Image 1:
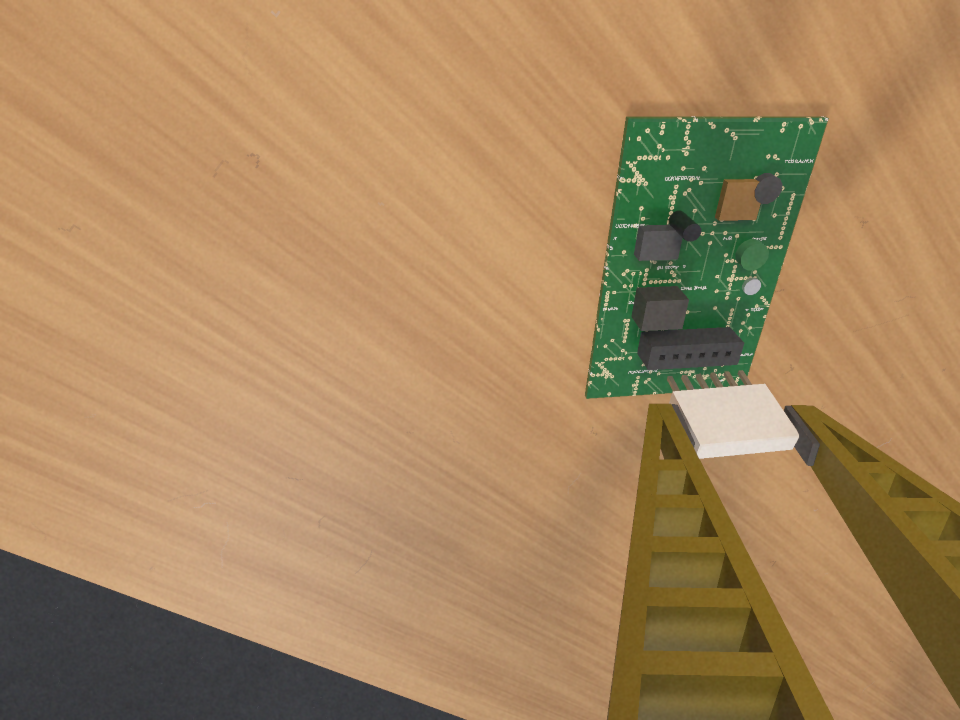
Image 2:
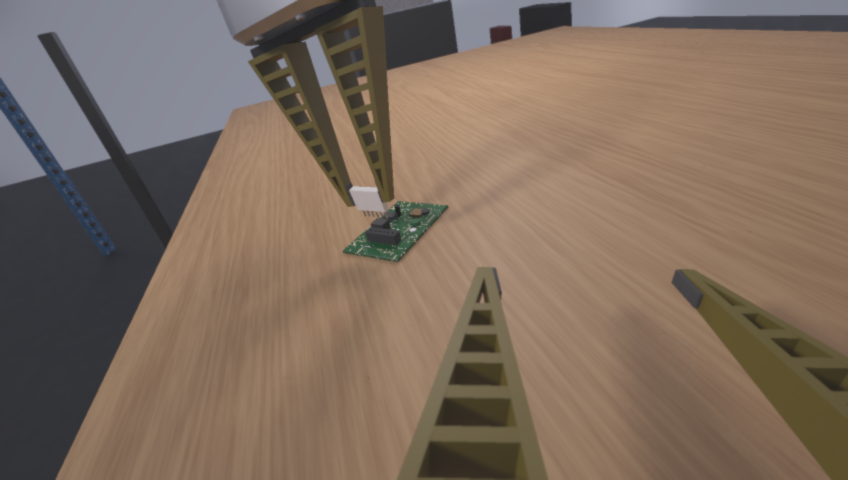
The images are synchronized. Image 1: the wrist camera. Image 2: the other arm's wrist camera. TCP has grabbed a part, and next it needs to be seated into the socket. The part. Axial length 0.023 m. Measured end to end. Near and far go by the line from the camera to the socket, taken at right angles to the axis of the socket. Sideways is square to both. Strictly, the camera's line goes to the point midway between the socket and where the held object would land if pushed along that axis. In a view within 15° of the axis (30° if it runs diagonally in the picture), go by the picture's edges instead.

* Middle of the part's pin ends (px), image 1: (705, 374)
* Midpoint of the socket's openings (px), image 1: (695, 356)
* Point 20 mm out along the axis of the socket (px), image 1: (733, 404)
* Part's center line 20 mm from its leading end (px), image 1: (742, 439)
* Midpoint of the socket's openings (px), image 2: (381, 231)
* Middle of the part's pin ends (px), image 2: (376, 216)
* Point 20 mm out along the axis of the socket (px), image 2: (374, 205)
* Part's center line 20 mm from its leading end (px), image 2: (366, 192)
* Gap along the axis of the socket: 10.3 mm
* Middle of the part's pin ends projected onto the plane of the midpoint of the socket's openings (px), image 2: (379, 229)
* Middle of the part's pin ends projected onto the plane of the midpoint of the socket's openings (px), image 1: (686, 351)
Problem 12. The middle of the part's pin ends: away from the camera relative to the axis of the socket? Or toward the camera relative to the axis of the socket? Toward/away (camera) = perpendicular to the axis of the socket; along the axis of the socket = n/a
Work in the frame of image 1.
Toward
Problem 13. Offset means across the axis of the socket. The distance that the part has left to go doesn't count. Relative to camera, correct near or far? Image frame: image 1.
Far
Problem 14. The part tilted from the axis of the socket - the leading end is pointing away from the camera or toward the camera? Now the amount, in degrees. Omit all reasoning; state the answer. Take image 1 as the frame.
Toward, 6°
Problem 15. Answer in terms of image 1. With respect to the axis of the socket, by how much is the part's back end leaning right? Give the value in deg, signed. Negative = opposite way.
-5
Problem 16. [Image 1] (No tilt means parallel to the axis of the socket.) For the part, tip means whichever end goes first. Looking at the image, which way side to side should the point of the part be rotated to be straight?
Left
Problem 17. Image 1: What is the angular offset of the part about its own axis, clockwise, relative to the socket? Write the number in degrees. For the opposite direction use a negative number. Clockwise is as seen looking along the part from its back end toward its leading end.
-1
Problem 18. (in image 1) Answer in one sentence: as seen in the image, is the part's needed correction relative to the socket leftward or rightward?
Its needed correction is rightward.
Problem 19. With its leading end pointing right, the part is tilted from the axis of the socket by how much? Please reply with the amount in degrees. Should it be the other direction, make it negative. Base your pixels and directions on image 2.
6
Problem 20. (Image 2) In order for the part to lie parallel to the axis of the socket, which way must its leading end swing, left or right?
Left
